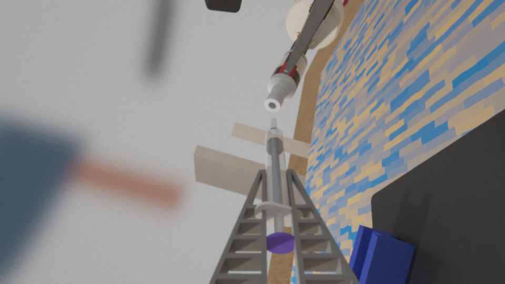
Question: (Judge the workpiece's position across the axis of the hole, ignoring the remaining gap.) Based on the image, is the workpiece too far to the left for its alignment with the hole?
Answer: No

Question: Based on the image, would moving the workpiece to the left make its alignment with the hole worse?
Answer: No

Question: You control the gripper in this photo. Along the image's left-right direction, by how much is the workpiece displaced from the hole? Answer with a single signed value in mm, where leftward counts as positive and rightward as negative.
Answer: -5.5 mm

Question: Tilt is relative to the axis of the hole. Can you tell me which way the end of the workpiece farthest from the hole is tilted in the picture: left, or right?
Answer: Right

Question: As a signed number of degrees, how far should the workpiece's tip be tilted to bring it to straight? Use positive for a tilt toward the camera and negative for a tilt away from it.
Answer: +15.7°

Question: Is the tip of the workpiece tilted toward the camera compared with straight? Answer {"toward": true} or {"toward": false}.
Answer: {"toward": false}

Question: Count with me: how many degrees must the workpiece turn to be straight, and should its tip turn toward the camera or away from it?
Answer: 15.7 degrees, toward the camera.
